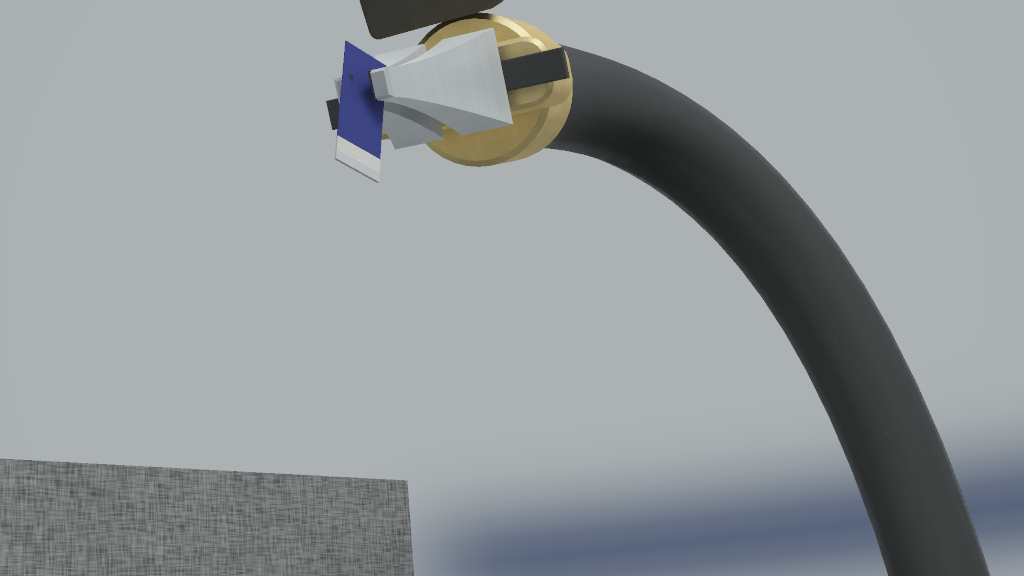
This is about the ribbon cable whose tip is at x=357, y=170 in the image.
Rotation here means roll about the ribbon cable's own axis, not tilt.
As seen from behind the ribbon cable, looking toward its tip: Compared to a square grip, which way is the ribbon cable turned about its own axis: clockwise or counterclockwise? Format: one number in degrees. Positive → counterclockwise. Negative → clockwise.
-27.5
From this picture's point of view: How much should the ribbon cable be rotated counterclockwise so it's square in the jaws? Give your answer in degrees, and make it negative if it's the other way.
-27.5
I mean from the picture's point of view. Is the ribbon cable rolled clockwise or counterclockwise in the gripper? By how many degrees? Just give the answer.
27.5° counterclockwise
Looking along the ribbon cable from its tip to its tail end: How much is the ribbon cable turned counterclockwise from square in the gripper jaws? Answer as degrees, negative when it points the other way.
27.5
